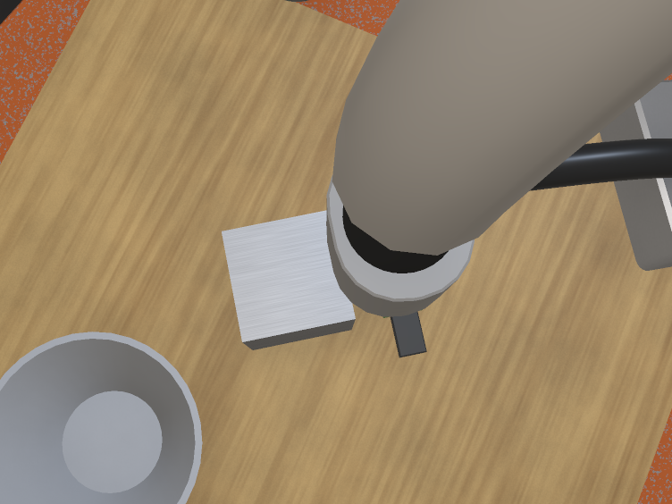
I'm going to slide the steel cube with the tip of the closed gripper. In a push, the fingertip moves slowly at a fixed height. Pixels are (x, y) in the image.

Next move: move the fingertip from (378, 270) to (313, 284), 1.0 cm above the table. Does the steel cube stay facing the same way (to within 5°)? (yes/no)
yes
